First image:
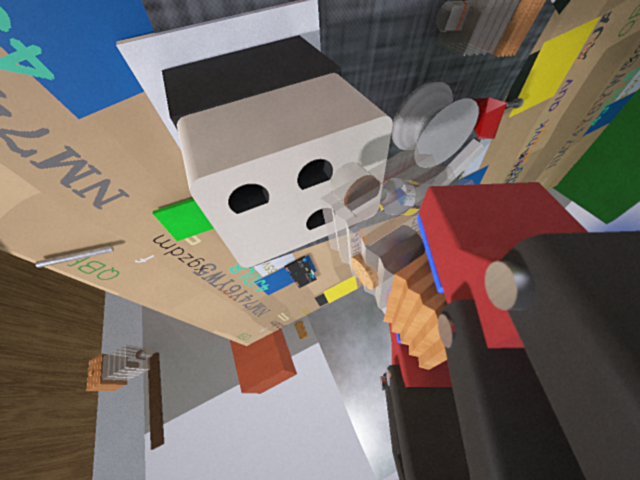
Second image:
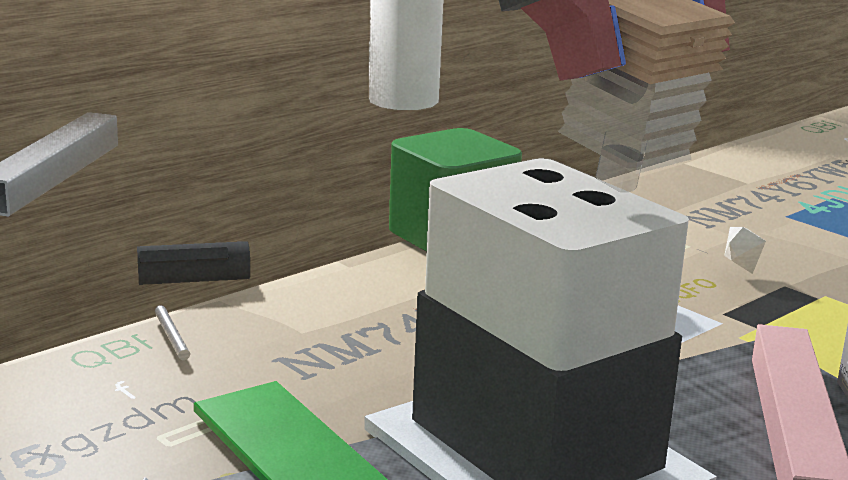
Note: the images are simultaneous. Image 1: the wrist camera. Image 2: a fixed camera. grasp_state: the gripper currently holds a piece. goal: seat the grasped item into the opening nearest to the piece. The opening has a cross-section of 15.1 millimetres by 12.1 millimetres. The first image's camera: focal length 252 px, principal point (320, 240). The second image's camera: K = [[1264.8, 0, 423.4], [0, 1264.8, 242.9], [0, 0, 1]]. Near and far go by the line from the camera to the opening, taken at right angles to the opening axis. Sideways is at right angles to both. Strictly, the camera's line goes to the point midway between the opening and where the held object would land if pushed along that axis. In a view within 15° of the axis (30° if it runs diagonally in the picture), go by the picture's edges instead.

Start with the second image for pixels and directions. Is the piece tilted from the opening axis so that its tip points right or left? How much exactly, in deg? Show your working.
Tip at (615, 183)
50 mm back along its center line: (647, 40)
If it were straight, that would be at (631, 35)
The difference has a component of 16.7 px right
At about 3.2 px/mm, that's 16.7 / 3.2 = 5.2 mm
Its tail end leans asin(5.2 / 50) = 6° that way, so its tip points left
Answer: Left, 6°
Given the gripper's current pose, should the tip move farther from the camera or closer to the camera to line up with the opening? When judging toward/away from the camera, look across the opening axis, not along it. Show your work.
The second image: tip at (615, 183), opening at (593, 198)
The first image: tip at (345, 178), opening at (315, 176)
Let g be the gap along the axis, d the offset away from the second image's camera, and s the offset to the right in the second image
s ≈ 6.9 mm
In the second image it looks 5.4 mm out along the axis: 0.94 g + 0.33 d = 5.4
In the first image it looks 7.0 mm out along the axis: 0.7 g - 0.66 d - 0.29 s = 7.0
Solving: g = 7.7 mm, d = -5.5 mm
Answer: Farther
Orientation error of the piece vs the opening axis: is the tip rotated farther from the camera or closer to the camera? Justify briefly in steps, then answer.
If it were straight, the piece would be seen about 71° from end-on
It's seen about 67° from end-on
Its tail end leans 71 - 67 = 4° closer to the camera, so its tip points farther from the camera
Answer: Farther
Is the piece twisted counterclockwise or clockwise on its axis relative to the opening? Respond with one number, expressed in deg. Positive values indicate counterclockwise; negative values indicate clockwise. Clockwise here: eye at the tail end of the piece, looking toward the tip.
4
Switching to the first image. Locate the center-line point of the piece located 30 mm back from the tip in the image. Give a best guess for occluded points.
(402, 231)
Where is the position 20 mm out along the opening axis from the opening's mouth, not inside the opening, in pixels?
(338, 211)
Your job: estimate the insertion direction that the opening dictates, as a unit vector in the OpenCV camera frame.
[-0.41, -0.73, 0.55]
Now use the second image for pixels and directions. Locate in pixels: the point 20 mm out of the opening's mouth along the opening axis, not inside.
(598, 141)
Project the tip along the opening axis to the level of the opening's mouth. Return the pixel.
(613, 205)
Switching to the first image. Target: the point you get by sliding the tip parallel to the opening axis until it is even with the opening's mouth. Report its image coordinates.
(336, 166)
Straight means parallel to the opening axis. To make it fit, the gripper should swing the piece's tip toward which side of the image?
Right
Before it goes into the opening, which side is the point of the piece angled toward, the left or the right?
It's angled toward the left.
